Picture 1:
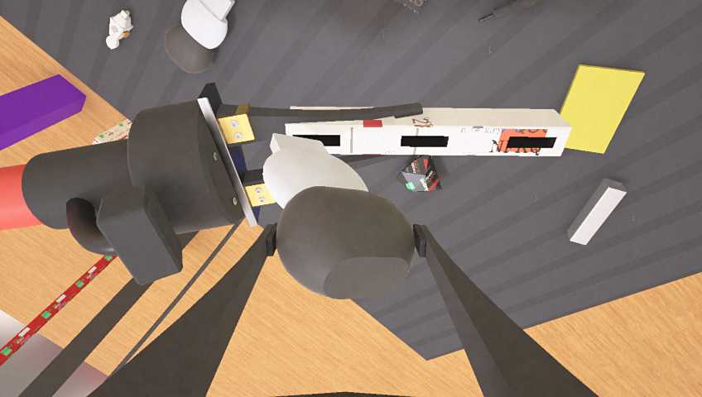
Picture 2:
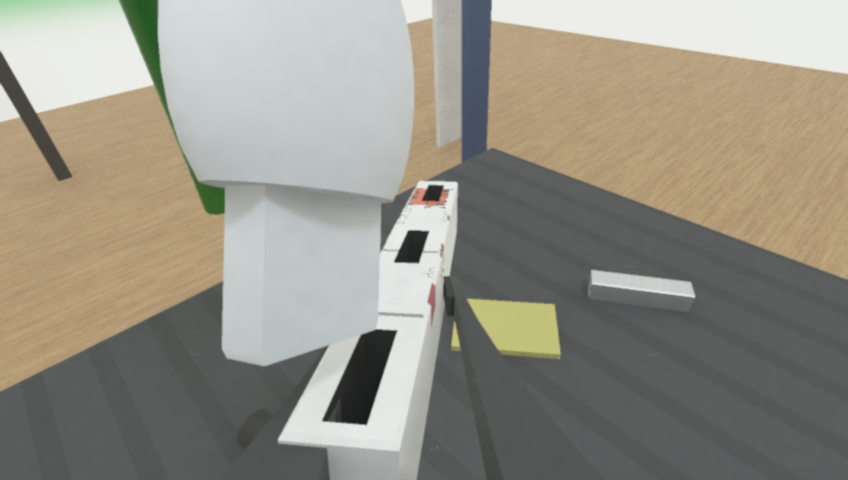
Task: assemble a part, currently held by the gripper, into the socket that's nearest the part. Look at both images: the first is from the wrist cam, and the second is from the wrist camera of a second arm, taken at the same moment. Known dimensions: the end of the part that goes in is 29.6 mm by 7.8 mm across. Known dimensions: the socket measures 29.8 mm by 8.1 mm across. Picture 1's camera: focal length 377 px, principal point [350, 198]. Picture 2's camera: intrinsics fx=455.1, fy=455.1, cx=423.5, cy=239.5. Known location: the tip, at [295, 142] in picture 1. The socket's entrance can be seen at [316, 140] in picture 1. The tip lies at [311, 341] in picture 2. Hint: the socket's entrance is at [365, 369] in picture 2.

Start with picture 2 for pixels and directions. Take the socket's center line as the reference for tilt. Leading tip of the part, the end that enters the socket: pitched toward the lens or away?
Toward the lens
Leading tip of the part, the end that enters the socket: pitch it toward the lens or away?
Away
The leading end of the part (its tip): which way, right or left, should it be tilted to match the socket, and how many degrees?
Right, 6.3°
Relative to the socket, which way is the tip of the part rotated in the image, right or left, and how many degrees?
Left, 6.3 degrees
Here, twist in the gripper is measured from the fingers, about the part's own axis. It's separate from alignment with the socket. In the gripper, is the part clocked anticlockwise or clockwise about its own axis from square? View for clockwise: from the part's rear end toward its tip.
Clockwise
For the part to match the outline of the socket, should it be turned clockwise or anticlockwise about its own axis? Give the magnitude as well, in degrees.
19.9 degrees anticlockwise
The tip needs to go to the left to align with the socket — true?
No
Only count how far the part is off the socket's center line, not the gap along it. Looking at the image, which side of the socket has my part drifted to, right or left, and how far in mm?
Left, 9.2 mm
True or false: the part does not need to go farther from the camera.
False
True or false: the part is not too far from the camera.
True
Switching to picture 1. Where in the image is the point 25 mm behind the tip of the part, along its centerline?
[306, 163]
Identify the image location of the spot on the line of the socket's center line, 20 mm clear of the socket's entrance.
[314, 157]
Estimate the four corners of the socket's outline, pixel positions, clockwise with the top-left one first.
[292, 134], [340, 134], [340, 146], [293, 145]
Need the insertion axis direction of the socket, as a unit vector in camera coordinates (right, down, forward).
[0.00, -0.61, 0.79]
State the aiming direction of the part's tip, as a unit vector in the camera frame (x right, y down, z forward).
[-0.35, -0.57, 0.75]
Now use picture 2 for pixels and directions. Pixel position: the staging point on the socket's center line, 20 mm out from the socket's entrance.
[359, 280]
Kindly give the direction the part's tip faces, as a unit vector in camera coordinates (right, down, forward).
[-0.03, 1.00, 0.02]
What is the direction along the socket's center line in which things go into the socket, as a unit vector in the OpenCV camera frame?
[0.01, 0.93, 0.36]
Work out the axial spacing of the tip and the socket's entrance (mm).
13.5
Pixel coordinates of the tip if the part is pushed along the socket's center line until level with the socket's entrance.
[318, 405]
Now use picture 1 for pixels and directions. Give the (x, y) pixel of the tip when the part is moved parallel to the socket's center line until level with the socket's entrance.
[298, 131]
